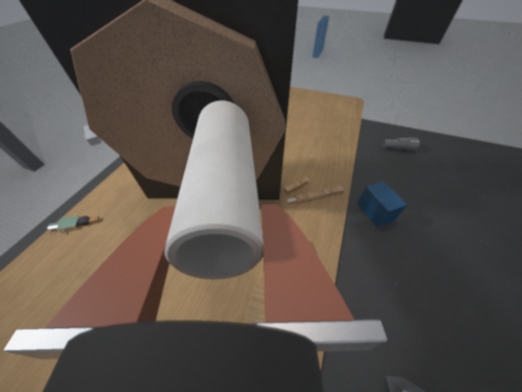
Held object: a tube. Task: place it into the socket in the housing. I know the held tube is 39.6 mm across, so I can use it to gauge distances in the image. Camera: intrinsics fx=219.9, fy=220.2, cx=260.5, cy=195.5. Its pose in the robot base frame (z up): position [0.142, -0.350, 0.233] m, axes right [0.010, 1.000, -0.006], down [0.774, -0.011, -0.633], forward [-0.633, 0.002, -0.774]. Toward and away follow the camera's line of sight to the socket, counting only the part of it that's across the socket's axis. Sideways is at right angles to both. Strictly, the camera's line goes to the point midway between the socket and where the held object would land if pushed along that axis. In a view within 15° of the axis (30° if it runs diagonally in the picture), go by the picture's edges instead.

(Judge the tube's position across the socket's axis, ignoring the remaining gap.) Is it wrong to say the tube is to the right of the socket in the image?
No
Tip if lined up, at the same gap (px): (204, 120)
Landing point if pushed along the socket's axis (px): (224, 123)
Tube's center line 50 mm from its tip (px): (221, 162)
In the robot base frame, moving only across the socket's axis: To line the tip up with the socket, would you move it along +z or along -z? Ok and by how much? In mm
+z, 5.0 mm
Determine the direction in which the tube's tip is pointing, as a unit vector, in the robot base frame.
[-0.99, -0.09, -0.13]
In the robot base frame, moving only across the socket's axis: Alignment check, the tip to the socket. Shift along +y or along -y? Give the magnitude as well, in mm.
-y, 14.9 mm
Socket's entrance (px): (205, 117)
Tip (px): (224, 126)
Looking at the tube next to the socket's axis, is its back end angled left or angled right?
Right
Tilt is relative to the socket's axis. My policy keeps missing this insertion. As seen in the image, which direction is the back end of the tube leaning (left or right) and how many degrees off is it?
Right, 3 degrees
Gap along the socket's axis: 4.6 mm
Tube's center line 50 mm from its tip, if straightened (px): (214, 170)
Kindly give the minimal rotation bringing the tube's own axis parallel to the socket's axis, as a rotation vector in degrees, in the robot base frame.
[0, 8, -6]
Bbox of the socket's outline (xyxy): [178, 91, 231, 139]
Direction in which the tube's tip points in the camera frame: [-0.09, -0.68, 0.73]
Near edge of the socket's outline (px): (210, 93)
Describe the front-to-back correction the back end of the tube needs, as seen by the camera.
Leaning away from the camera
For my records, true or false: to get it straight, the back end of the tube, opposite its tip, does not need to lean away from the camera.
False
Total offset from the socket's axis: 15.8 mm
